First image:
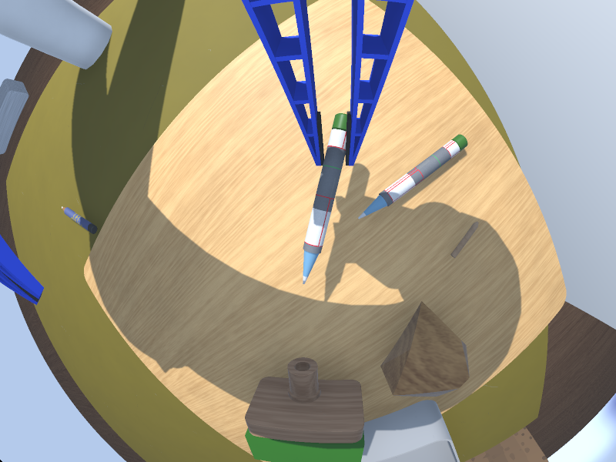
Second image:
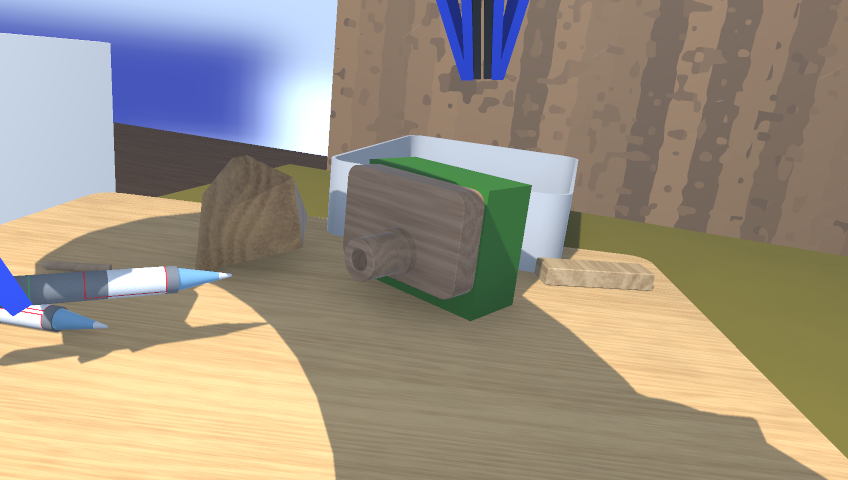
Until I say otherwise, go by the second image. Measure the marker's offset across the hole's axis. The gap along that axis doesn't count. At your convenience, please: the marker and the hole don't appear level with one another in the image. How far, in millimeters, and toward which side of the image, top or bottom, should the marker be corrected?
Toward the bottom, 5 mm
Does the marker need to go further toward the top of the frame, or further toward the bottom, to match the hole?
Further toward the bottom
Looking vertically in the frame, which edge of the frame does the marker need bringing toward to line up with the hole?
The bottom edge
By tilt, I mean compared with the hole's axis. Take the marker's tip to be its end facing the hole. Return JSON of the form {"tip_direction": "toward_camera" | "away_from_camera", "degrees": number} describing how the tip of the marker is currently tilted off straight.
{"tip_direction": "toward_camera", "degrees": 14}
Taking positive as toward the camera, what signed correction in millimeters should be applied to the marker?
+3 mm
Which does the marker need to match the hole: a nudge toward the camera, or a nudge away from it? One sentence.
It needs a nudge toward the camera.
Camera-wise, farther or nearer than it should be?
Farther
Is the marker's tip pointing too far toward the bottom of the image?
Yes
